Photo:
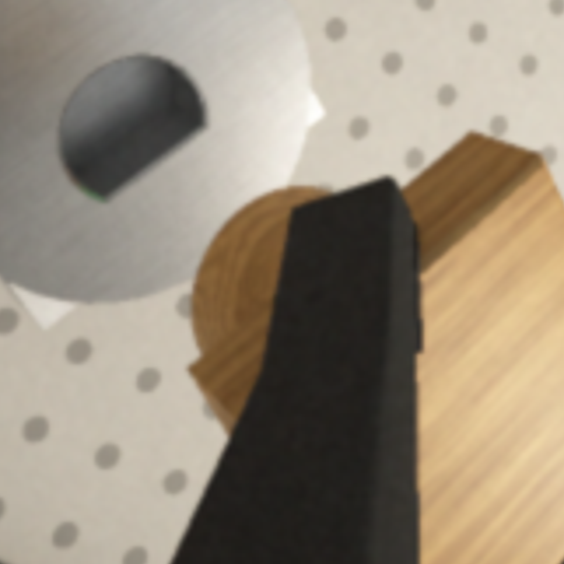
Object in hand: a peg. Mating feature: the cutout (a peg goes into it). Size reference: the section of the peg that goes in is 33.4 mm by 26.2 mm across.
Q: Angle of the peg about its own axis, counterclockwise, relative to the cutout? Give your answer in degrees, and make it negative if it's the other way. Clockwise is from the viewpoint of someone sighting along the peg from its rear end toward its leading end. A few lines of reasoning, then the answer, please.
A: Across its leading end, its midline runs from (204, 360) to (365, 224)
Matched to the cutout, that would run from (207, 364) to (363, 220)
So it's rolled about 3° clockwise
Answer: -3

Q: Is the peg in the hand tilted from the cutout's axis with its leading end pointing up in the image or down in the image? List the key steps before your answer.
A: Leading end at (288, 289)
50 mm back along its center line: (476, 424)
If it were straight, that would be at (460, 468)
The difference has a component of 36.7 px up in the image
At about 7.75 px/mm, that's 36.7 / 7.75 = 4.7 mm
Its rear end leans asin(4.7 / 50) = 5° that way, so its leading end points down in the image
Answer: down

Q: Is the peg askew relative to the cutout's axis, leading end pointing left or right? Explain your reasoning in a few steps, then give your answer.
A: Leading end at (288, 289)
50 mm back along its center line: (476, 424)
If it were straight, that would be at (460, 468)
The difference has a component of 18.4 px right
At about 7.4 px/mm, that's 18.4 / 7.4 = 2.5 mm
Its rear end leans asin(2.5 / 50) = 3° that way, so its leading end points left
Answer: left

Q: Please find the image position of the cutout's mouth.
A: (135, 130)

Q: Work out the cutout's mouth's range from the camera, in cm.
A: 25.8 cm

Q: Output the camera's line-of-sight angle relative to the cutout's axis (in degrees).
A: 24°

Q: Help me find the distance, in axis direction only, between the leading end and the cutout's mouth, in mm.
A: 86.4 mm

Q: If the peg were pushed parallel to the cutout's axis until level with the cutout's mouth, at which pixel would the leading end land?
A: (135, 130)
